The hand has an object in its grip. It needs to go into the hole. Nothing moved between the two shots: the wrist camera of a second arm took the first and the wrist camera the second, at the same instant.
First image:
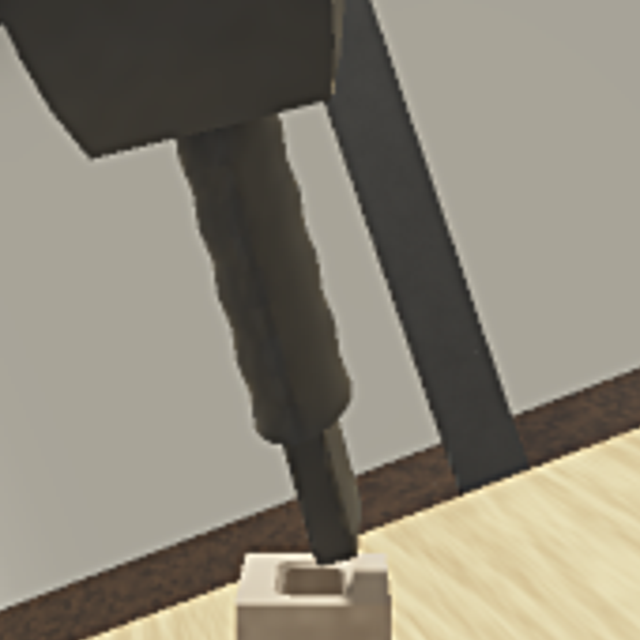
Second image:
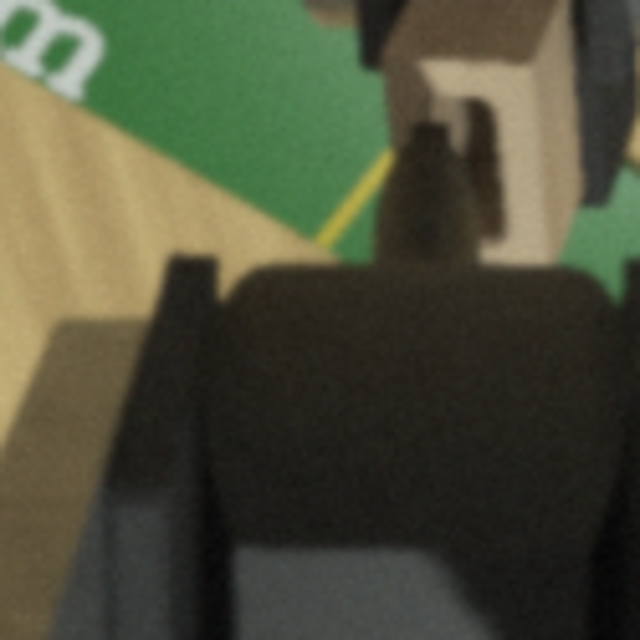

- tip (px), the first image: [339, 535]
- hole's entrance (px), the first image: [314, 577]
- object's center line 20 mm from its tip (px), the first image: [256, 233]
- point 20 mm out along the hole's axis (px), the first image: [314, 258]
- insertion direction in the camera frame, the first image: [0.00, 0.99, 0.10]
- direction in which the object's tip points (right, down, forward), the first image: [0.25, 0.92, 0.30]
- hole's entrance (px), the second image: [465, 171]
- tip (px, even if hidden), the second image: [428, 189]
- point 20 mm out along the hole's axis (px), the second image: [379, 370]
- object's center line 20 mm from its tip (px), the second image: [424, 327]
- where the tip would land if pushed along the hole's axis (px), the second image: [439, 164]
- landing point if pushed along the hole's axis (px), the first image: [339, 578]
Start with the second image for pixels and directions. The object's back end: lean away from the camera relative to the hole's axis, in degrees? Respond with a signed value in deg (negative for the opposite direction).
-17.0
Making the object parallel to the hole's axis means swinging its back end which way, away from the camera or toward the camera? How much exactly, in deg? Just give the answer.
17.0° away
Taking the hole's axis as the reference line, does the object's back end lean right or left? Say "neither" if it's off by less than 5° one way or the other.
right
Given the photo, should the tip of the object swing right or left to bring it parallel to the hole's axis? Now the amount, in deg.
8.1° right
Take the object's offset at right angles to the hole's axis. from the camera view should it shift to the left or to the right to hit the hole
to the right
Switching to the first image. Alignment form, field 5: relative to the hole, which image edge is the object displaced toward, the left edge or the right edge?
Right edge
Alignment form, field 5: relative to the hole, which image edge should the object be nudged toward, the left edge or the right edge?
Left edge
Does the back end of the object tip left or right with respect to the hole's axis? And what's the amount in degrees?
14.4° left
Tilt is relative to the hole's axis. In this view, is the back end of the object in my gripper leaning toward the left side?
Yes
